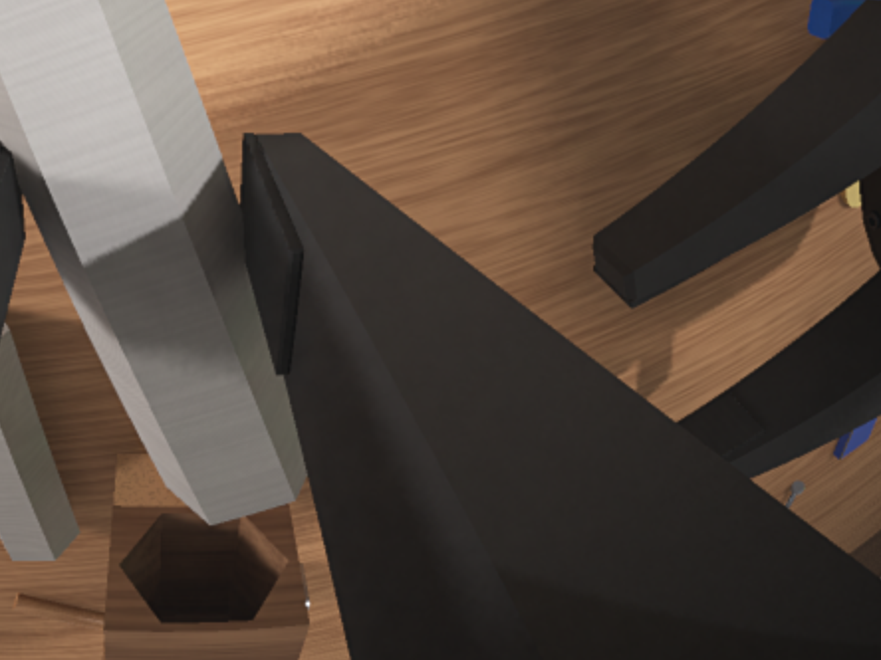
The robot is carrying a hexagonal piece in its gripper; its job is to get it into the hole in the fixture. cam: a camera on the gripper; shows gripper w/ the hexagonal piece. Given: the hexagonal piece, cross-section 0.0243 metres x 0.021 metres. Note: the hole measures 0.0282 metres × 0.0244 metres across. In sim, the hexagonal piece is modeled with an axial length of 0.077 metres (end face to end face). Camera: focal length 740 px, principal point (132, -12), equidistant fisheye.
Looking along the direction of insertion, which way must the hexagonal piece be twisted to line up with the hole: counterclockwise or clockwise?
clockwise
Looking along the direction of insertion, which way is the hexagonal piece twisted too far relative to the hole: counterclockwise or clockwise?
counterclockwise
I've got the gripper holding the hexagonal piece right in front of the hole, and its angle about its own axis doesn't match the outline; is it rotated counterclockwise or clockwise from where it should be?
It's rotated 2.1° counterclockwise from where it should be.
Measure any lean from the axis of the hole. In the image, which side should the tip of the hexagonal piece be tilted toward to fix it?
Left
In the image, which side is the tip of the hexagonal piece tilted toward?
Right
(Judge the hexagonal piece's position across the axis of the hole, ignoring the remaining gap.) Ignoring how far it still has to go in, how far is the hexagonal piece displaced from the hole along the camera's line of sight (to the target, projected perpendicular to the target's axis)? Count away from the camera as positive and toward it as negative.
+2.2 mm
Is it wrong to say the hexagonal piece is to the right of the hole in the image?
No
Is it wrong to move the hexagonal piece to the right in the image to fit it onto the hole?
Yes
